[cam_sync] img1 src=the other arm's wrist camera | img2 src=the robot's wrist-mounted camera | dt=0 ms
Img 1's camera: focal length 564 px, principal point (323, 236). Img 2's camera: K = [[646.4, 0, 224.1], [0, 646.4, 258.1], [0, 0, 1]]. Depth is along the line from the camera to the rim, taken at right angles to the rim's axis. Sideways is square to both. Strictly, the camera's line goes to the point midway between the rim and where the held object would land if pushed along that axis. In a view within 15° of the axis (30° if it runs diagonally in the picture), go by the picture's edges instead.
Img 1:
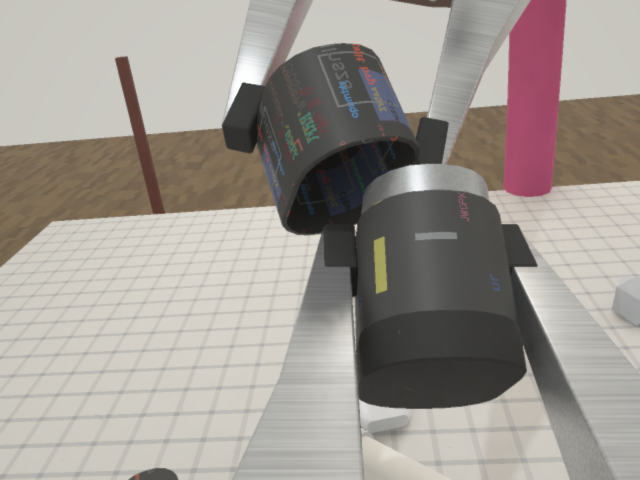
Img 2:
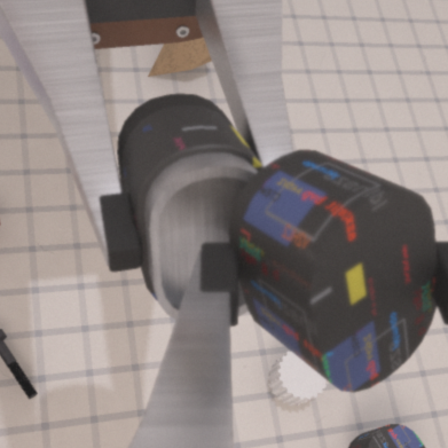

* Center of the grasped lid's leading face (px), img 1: (348, 192)
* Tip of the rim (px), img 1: (419, 213)
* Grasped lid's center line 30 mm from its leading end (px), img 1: (316, 107)
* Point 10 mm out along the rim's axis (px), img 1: (416, 182)
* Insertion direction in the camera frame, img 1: [0.00, 0.89, -0.46]
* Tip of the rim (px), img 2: (214, 251)
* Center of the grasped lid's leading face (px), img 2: (294, 245)
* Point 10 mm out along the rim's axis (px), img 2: (224, 272)
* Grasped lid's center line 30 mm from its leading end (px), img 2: (378, 296)
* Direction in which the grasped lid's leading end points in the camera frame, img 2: [-0.54, -0.39, 0.75]
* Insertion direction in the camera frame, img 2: [-0.26, -0.53, 0.81]
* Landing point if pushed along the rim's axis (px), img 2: (287, 234)
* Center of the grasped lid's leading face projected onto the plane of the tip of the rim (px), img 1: (348, 209)
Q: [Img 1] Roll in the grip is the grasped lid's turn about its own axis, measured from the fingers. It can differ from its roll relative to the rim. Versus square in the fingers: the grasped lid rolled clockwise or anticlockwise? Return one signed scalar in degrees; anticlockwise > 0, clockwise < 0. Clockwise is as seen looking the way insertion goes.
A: 16
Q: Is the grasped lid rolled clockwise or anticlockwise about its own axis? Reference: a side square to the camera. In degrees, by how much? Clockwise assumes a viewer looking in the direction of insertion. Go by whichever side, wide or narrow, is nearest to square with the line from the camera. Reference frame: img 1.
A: Anticlockwise, 26°
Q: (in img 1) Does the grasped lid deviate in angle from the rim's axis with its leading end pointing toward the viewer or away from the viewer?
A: Away
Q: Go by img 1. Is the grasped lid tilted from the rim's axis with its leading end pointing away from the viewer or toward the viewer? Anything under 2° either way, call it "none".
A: Away
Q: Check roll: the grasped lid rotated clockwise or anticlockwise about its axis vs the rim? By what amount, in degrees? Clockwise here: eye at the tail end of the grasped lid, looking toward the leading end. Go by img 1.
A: Anticlockwise, 14°
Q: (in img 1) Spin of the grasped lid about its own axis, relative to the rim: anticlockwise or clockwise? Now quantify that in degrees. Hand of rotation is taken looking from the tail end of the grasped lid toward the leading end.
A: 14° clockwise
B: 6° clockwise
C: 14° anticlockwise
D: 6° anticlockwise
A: C
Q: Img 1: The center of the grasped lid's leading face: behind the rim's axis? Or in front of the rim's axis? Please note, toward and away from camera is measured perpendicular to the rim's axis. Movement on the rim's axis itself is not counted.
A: In front
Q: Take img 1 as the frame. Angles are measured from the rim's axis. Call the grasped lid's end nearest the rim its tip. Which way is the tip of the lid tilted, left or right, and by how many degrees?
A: Right, 17 degrees
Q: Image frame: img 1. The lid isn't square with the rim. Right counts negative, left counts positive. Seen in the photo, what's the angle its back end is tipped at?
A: 17°
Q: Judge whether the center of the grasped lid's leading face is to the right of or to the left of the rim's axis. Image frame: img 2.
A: Right
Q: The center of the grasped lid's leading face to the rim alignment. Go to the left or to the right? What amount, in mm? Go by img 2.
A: Left, 18.5 mm
